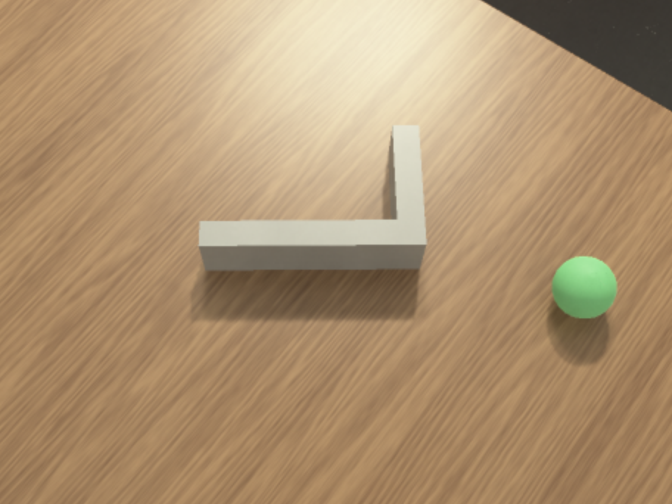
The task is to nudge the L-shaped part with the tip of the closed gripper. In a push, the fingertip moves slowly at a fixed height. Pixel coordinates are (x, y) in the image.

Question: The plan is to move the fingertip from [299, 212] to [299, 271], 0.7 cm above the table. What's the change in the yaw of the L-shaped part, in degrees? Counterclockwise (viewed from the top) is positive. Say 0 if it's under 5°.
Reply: 22
